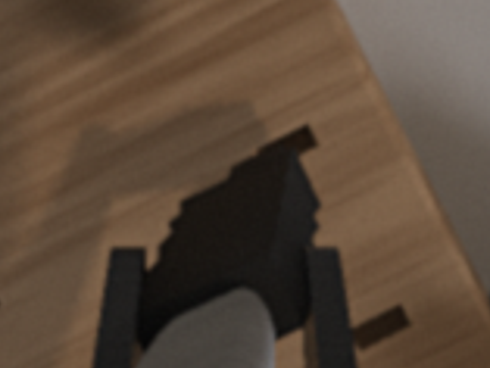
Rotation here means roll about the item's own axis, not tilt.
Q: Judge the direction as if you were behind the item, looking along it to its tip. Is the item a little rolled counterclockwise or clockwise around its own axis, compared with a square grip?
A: counterclockwise

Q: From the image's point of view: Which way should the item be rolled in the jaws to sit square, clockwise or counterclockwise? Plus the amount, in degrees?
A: 26.1° clockwise
